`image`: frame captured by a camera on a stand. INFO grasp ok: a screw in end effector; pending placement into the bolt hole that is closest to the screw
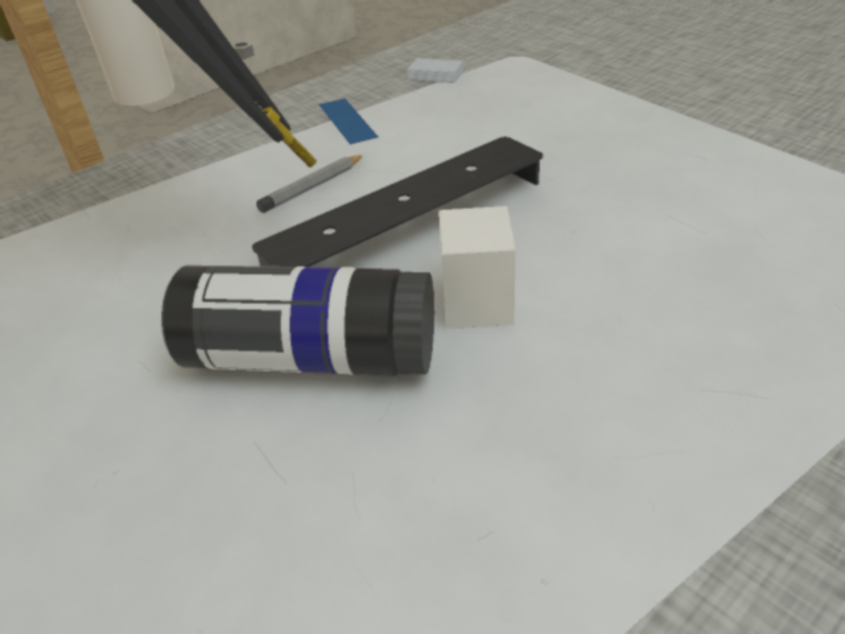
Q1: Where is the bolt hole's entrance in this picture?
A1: (329, 230)
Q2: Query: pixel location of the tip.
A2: (312, 163)
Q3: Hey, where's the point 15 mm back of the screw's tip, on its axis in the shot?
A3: (293, 143)
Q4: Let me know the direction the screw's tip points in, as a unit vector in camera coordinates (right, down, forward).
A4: [0.55, 0.51, 0.66]
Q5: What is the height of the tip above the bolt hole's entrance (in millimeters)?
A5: 39
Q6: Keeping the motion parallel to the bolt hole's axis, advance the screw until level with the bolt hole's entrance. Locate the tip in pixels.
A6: (324, 228)
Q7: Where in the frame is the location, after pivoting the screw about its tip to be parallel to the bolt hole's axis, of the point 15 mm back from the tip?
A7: (307, 136)
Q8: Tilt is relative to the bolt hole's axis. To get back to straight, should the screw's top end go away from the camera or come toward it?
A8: Away
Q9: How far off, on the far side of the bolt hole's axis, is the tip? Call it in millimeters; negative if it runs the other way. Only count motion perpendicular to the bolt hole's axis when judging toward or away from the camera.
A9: 2
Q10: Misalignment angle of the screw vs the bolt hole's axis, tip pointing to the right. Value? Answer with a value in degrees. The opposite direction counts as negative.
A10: 31
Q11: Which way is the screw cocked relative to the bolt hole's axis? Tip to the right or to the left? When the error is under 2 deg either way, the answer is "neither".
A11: right
